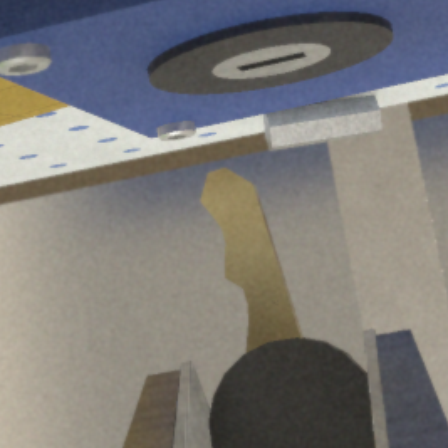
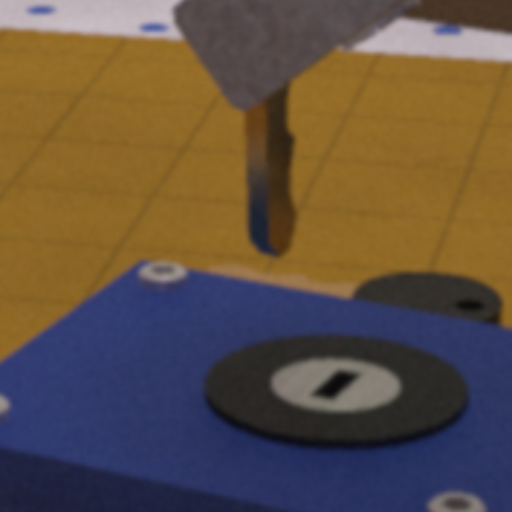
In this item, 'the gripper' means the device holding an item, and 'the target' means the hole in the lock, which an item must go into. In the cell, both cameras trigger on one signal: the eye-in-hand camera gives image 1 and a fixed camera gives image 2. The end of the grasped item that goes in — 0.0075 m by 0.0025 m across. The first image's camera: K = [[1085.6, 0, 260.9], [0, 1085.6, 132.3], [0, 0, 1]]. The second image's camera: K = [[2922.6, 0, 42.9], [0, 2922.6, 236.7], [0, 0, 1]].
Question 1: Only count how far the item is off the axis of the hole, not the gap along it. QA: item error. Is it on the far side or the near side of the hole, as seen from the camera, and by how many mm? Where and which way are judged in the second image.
Far side, 14.9 mm

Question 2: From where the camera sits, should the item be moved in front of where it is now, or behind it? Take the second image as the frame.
in front

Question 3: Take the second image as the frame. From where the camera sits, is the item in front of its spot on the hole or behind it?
behind

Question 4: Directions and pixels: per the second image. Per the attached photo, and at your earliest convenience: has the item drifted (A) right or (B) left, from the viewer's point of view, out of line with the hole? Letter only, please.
B

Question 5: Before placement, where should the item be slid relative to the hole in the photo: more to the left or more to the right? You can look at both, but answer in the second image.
It should be slid more to the right.

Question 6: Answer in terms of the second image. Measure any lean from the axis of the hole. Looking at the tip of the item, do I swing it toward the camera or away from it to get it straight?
Toward

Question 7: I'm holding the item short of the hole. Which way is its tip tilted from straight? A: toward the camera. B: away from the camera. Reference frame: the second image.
B

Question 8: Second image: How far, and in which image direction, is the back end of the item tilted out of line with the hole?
2° to the left
